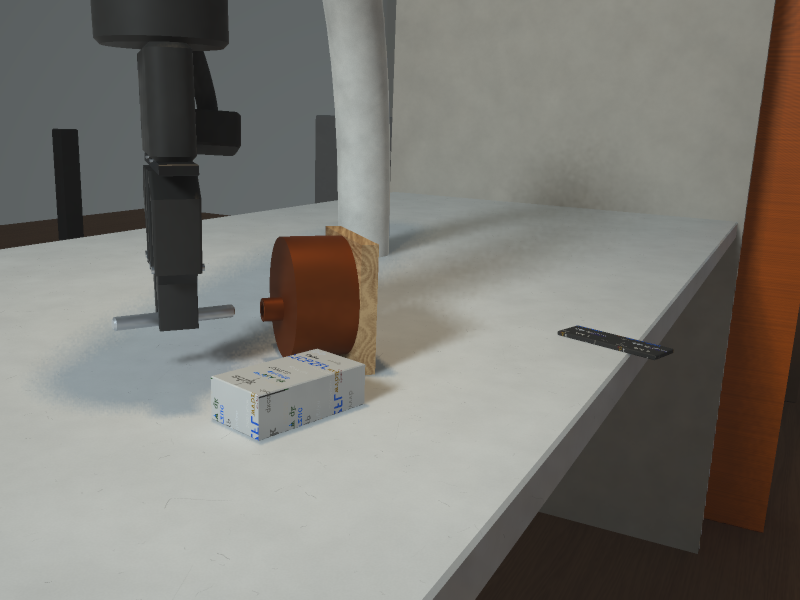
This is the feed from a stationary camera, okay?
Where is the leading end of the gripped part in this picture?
x=233, y=310

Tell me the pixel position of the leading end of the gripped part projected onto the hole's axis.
x=234, y=311

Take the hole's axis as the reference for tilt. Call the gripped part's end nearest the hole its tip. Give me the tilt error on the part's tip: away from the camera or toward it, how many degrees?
Away from the camera, 14°

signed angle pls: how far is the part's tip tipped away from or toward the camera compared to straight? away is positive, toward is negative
+14°

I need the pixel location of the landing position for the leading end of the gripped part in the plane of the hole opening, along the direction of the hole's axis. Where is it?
x=261, y=309

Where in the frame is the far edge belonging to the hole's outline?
x=260, y=310

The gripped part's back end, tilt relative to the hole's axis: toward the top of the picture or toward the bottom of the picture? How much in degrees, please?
down, 3 deg

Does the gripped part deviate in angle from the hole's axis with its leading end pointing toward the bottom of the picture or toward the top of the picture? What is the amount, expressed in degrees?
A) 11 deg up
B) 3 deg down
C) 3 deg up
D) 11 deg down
C

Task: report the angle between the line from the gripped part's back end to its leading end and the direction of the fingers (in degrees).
88 deg

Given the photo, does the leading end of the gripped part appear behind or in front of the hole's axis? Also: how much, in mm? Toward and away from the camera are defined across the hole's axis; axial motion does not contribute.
Hard to tell from this view: probably between 7.0 mm in front and 8.0 mm behind. A closer look or another angle would help.

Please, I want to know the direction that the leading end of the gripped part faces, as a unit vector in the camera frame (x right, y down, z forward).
[0.81, -0.10, 0.58]

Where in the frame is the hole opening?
x=262, y=309

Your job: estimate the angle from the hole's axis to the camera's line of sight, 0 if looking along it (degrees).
79 deg

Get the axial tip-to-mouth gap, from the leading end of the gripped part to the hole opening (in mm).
18.3 mm

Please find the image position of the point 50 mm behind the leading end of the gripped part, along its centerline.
x=157, y=319
